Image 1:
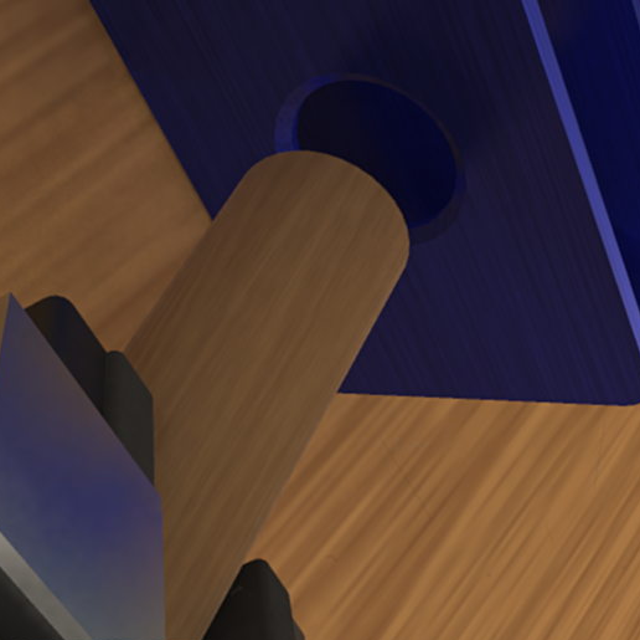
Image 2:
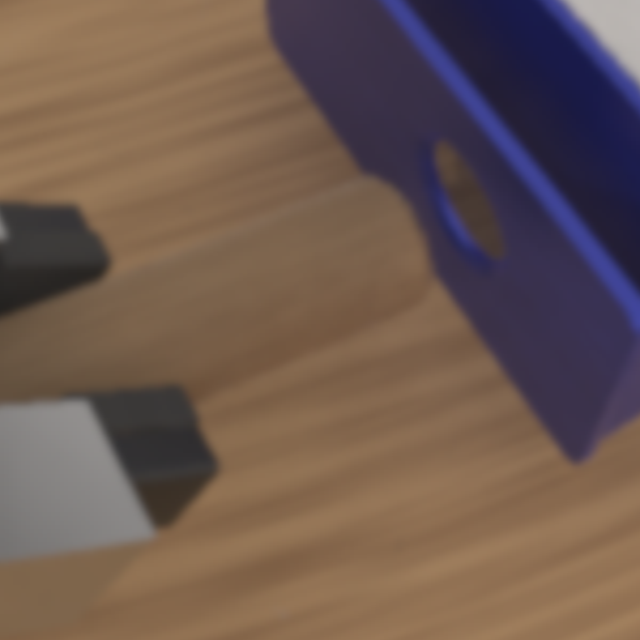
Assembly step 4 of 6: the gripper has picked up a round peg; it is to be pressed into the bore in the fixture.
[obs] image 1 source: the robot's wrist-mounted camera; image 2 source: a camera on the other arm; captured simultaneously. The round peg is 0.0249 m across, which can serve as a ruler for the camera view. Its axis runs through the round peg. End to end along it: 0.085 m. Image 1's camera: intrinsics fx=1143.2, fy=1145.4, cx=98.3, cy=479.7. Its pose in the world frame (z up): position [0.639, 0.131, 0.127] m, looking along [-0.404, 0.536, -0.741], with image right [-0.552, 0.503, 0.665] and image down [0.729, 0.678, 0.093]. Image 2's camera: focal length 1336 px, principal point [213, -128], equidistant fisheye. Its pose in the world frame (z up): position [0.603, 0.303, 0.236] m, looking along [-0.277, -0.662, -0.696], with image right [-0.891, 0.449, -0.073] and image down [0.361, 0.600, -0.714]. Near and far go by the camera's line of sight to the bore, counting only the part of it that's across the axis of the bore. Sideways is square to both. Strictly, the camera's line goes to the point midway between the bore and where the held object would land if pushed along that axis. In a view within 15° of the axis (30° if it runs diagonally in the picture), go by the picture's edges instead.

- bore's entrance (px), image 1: [366, 164]
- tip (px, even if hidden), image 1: [324, 220]
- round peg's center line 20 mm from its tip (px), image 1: [264, 318]
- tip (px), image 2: [400, 237]
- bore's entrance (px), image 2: [459, 207]
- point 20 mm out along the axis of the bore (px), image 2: [363, 256]
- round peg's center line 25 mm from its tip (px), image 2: [275, 291]
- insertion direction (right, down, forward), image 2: [0.89, -0.36, 0.28]
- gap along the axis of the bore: 12.3 mm
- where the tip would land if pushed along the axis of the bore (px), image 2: [459, 206]
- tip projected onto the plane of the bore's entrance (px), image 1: [366, 164]

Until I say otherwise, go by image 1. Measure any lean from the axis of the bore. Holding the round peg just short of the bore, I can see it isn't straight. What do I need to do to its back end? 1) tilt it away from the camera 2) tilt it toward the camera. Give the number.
1

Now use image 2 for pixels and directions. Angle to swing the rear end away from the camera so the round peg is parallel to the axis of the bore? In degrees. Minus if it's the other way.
+6

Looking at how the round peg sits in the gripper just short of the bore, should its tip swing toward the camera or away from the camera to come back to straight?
Its tip should swing 6° toward the camera.

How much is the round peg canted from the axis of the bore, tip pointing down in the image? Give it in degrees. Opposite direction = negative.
+3
